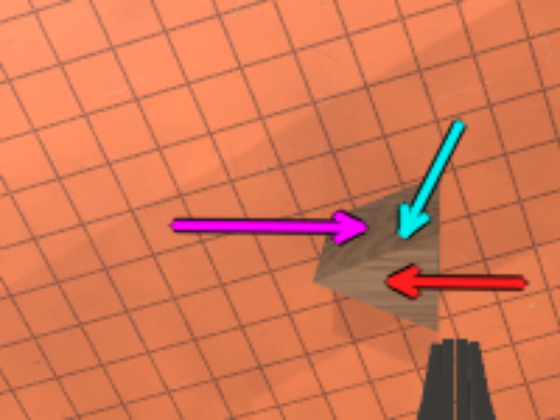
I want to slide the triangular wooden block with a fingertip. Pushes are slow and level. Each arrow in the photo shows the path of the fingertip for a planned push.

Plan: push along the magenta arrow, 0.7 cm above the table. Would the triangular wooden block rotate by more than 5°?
No

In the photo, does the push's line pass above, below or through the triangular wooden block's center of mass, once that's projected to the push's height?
Through it

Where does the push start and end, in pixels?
From (175, 225) to (360, 227)
